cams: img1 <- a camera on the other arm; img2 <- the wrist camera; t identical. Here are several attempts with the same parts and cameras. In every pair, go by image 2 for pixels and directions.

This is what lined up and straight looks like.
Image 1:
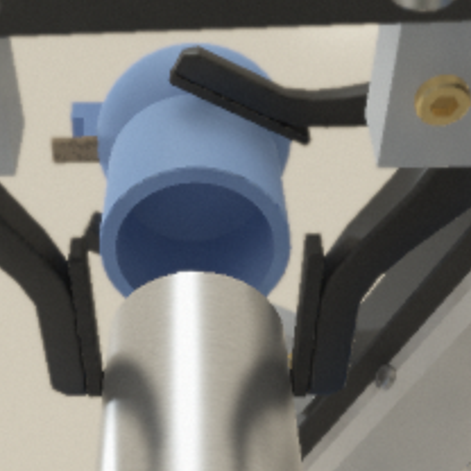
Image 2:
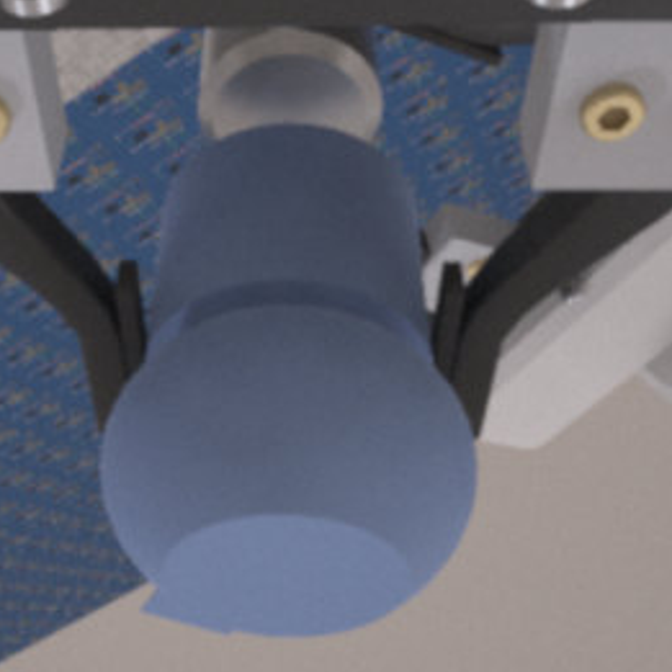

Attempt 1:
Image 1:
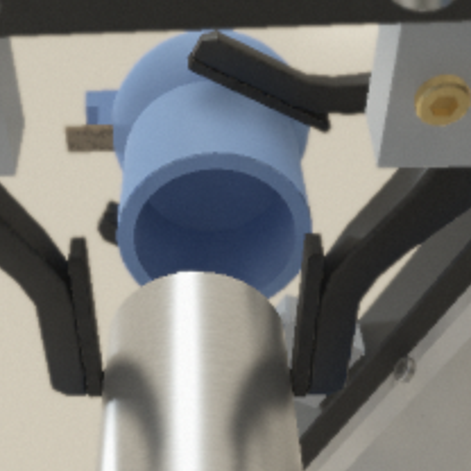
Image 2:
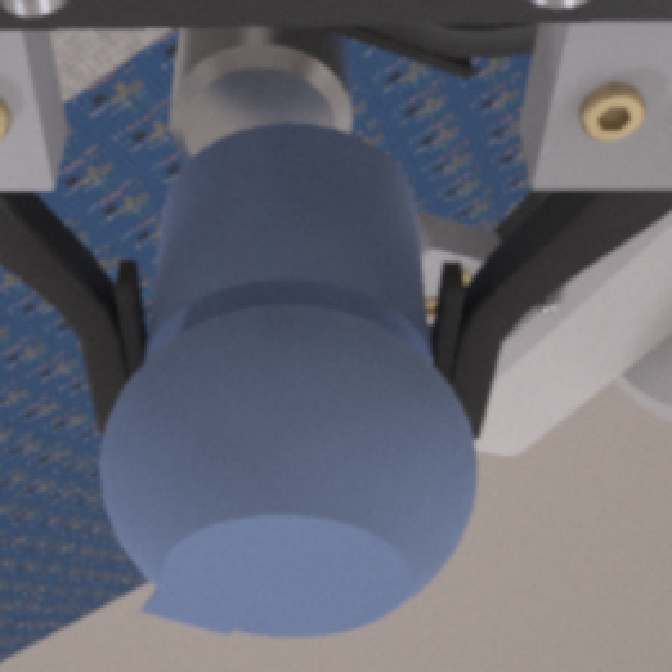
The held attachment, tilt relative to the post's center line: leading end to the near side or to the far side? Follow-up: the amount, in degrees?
0.0 degrees
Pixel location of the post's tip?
x=259, y=132
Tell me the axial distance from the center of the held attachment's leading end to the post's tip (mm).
19 mm
